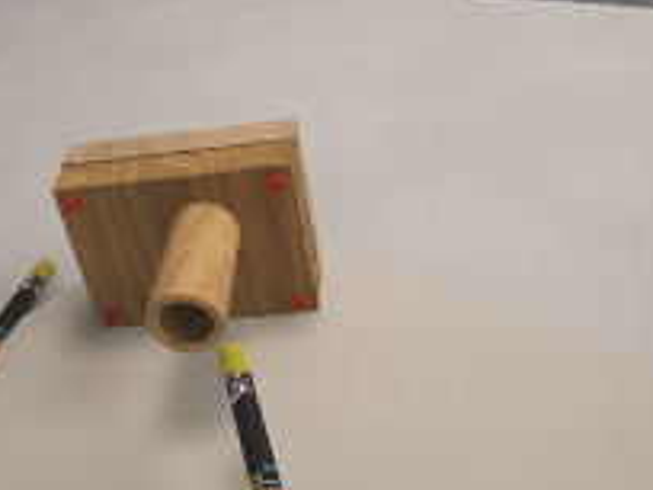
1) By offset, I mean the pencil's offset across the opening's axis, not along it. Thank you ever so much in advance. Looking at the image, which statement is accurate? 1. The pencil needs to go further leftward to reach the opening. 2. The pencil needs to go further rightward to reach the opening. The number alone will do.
1
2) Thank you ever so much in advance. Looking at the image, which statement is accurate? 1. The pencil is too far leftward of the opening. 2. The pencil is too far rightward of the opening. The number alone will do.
2
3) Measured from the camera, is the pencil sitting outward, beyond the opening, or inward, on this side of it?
Inward
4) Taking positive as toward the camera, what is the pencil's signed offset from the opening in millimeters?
+2.9 mm
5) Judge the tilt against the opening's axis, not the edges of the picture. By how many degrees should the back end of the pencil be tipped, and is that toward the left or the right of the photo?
15°, toward the left.
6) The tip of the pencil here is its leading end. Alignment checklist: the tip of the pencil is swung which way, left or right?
left
